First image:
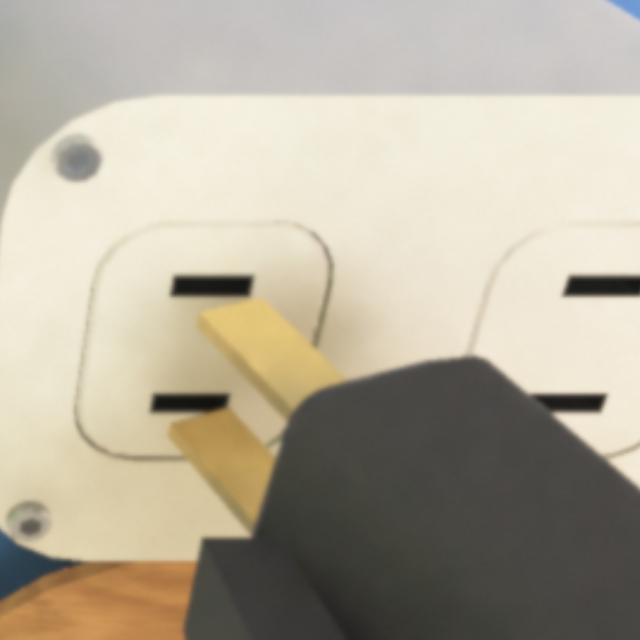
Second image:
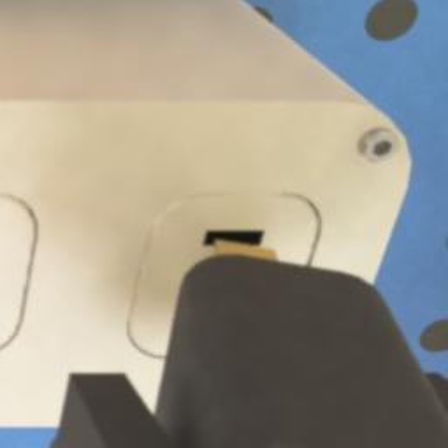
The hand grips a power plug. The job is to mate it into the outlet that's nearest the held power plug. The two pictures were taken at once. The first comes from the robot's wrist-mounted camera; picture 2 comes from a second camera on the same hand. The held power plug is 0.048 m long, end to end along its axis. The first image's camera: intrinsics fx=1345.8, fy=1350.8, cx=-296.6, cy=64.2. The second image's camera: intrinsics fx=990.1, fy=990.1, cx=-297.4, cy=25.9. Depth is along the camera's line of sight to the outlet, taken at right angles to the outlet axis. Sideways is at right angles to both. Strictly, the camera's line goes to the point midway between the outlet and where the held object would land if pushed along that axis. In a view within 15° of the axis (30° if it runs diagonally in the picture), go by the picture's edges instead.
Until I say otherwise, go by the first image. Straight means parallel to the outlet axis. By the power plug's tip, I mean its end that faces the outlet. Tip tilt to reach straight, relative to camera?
14° away from the camera.

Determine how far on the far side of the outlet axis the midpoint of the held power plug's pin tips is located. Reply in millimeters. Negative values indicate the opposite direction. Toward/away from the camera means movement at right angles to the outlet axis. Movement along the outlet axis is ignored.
0

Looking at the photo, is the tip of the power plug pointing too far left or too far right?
It's pointing too far left.

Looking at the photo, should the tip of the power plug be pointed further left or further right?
It should be pointed further right.
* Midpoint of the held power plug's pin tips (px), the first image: (210, 365)
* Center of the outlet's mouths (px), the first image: (200, 346)
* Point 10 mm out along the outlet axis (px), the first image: (241, 420)
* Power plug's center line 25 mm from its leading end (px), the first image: (426, 597)
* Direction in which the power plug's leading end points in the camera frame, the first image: [-0.31, -0.48, 0.82]
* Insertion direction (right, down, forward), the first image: [0.00, -0.42, 0.91]
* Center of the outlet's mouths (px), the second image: (222, 279)
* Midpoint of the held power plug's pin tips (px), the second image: (232, 294)
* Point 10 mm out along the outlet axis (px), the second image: (263, 336)
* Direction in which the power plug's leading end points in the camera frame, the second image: [0.31, -0.31, 0.90]
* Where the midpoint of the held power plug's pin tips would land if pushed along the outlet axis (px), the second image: (222, 279)
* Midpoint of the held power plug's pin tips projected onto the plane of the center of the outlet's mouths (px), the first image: (200, 346)
